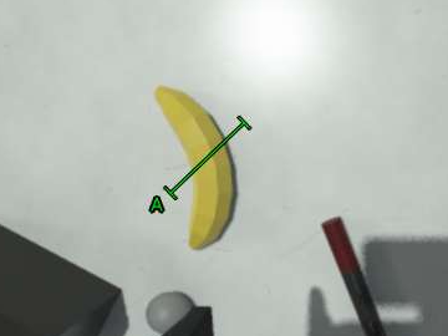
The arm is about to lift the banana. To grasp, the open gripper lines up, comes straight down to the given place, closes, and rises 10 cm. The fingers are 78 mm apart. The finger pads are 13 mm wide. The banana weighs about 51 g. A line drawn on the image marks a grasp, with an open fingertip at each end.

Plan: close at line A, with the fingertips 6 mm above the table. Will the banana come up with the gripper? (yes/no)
yes
